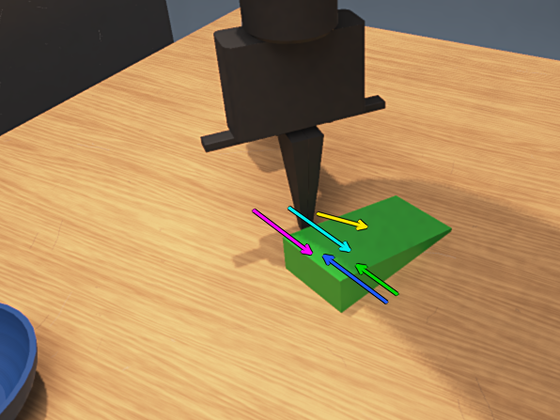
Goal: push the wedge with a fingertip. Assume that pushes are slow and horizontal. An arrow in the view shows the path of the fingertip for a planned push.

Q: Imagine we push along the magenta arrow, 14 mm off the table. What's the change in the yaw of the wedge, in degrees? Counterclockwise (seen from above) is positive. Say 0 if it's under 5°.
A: 13
